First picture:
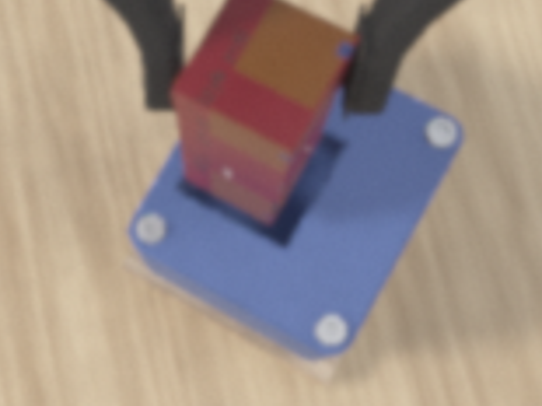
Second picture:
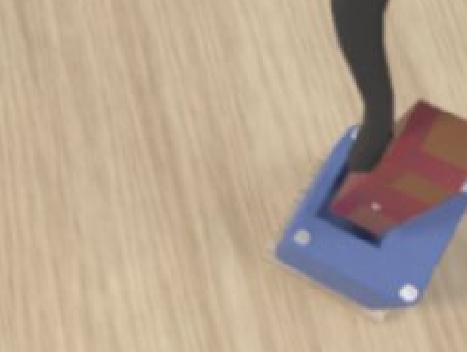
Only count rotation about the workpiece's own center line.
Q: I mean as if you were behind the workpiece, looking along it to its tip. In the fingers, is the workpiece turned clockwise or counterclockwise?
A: Clockwise
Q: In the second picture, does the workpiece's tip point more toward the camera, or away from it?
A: Away
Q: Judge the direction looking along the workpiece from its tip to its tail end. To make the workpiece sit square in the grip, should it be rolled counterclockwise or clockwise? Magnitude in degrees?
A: 28.2 deg clockwise
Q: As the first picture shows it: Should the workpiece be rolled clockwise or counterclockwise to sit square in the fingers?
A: Counterclockwise
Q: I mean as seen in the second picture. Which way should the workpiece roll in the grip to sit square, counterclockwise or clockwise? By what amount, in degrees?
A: 28.2 deg counterclockwise
